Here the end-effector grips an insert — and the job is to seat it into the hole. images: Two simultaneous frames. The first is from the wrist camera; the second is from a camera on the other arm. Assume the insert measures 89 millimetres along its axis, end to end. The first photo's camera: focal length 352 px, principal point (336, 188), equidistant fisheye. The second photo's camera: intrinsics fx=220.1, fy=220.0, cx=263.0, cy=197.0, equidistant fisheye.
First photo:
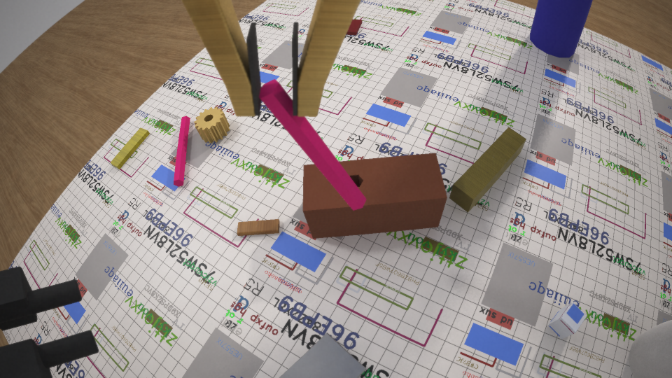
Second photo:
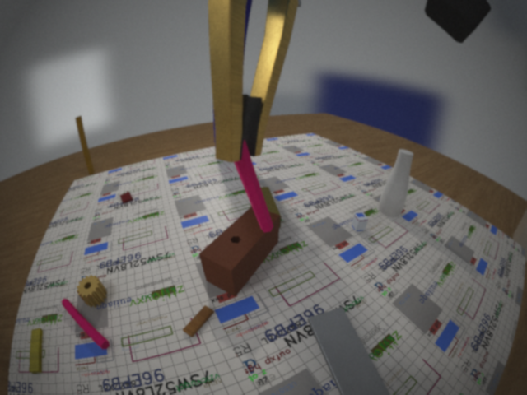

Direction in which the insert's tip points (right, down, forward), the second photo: [0.22, 0.66, 0.71]
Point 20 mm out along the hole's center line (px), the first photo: (352, 163)
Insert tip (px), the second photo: (267, 227)
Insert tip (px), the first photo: (357, 202)

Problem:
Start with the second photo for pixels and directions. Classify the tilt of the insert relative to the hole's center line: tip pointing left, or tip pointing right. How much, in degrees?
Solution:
Right, 14 degrees
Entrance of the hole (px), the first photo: (354, 181)

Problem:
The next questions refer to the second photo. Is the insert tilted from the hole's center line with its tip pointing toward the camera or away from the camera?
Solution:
Away
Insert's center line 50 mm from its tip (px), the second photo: (252, 187)
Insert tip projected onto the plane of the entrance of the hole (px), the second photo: (266, 251)
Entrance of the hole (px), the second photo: (235, 239)
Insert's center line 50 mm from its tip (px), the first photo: (314, 147)

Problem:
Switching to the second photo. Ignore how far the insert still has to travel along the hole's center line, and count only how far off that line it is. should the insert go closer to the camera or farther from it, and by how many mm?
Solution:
farther from the camera, 18.8 mm
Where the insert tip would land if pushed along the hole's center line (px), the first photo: (359, 226)
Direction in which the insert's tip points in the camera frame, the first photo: [0.45, 0.54, 0.71]
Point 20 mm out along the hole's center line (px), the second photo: (234, 224)
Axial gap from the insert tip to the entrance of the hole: 29.4 mm
